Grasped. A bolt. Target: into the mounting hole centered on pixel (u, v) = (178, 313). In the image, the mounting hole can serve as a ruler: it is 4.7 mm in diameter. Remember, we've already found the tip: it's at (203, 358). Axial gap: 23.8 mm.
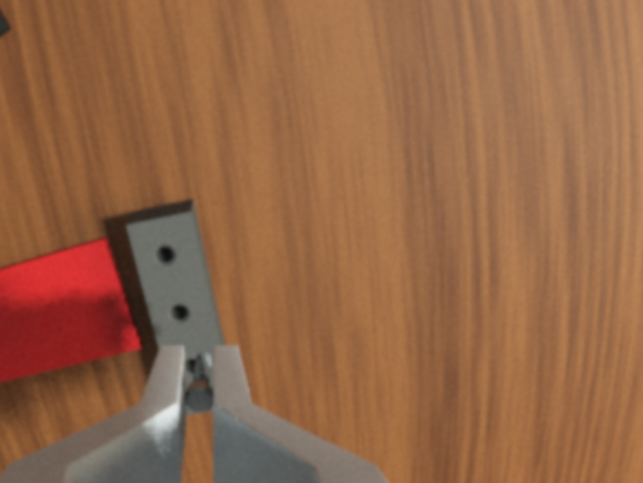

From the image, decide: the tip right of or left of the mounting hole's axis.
right

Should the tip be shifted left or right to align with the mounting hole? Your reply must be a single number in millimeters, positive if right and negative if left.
-7.8

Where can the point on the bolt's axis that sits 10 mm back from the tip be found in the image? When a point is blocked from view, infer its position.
(201, 378)

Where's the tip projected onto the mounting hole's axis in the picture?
(173, 352)
